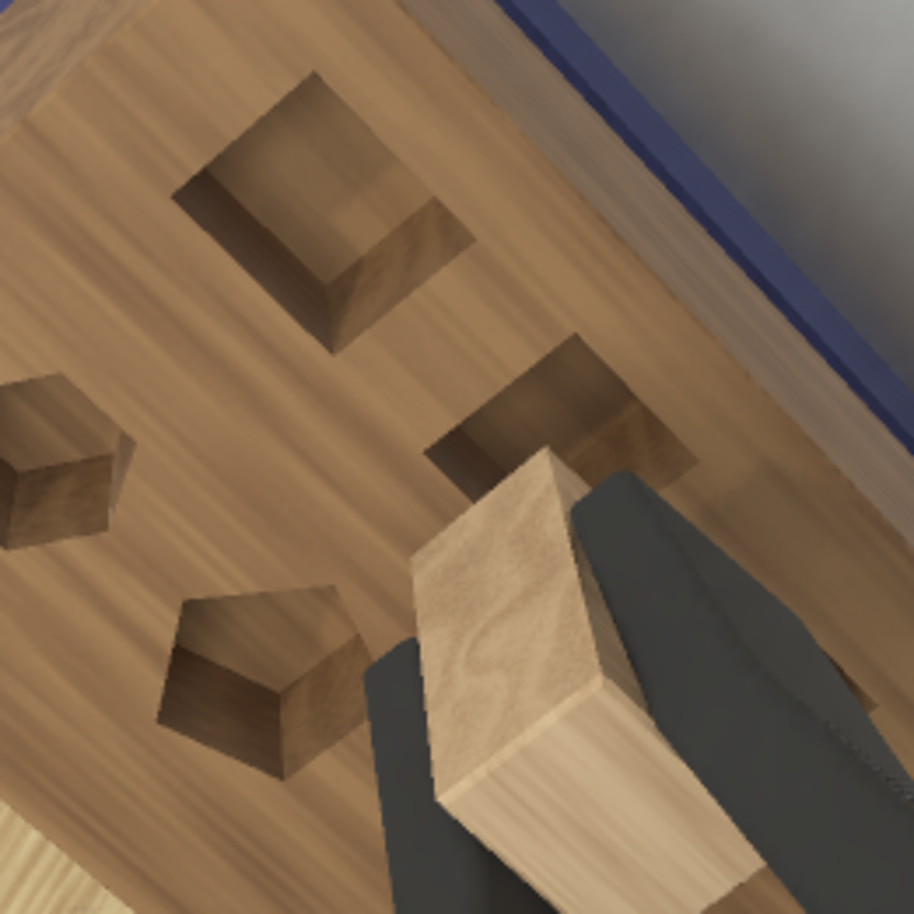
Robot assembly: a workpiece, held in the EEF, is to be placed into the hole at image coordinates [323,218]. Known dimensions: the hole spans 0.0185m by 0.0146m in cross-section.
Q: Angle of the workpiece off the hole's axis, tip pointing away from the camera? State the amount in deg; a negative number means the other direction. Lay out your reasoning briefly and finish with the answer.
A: Tip at [556, 574]
30 mm back along its center line: [611, 822]
If it were straight, that would be at [626, 843]
The difference has a component of 22.9 px nearer to the camera
At about 13.56 px/mm, that's 22.9 / 13.56 = 1.7 mm
Its rear end leans asin(1.7 / 30) = 3° that way, so its tip points further from the camera
Final answer: +3
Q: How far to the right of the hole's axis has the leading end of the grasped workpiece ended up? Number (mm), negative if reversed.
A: +11.5
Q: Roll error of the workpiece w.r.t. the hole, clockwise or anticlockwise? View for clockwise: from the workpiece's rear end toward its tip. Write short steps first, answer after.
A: Across its tip, its midline runs from [494, 624] to [619, 523]
Matched to the hole, that would run from [492, 622] to [621, 525]
So it's rolled about 2° anticlockwise
Final answer: Anticlockwise
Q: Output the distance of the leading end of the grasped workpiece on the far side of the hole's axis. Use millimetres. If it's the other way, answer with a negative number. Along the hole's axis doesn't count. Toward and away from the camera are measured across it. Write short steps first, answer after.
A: Tip at [556, 574], hole at [323, 218]
Gap along the axis ≈ 20.2 mm
Pushed straight in, it lands at [521, 439]
Its miss has a component of 255.0 px further from the camera
Scale that way ≈ 11.6 px/mm
Offset = 255.0 / 11.6 = 22.0 mm
Final answer: +22.0
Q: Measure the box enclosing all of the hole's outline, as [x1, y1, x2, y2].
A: [169, 70, 477, 357]
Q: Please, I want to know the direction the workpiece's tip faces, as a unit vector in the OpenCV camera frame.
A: [0.07, -0.39, 0.92]
